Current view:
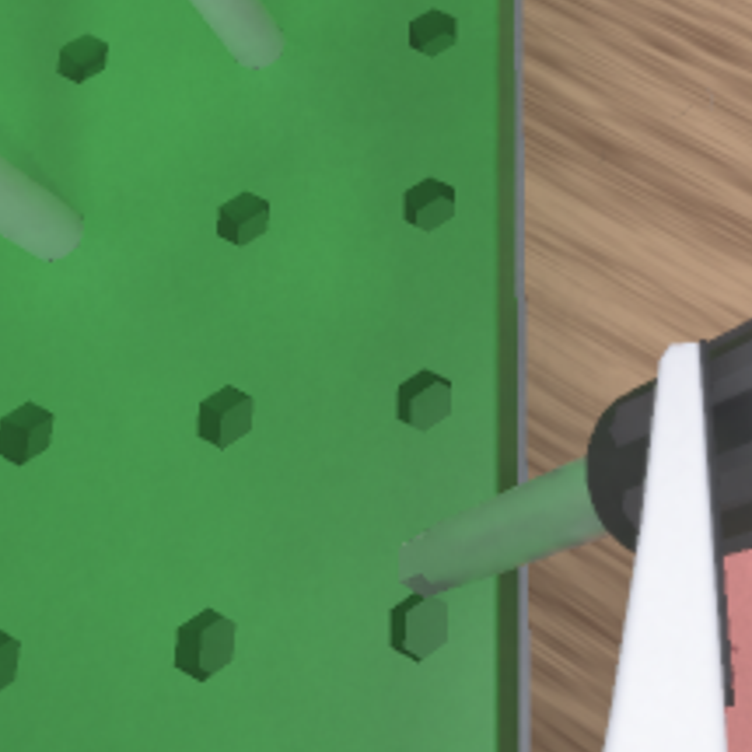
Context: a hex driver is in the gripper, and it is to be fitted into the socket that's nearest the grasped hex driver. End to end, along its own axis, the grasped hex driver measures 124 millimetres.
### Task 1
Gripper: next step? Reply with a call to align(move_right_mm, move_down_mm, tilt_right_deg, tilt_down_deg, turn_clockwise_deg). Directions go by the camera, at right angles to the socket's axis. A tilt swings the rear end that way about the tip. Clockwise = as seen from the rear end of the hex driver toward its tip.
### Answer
align(-0.5, 7.1, -29, 3, 0)
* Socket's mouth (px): (419, 625)
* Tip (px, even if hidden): (424, 563)
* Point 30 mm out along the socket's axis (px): (368, 614)
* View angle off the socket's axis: 11 deg
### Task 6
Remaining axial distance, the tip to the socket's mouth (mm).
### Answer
Hard to tell when looking along the axis: roughly 0 to 6 mm. A side view would settle it.
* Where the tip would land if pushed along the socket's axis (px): (428, 565)
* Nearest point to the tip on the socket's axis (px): (415, 624)
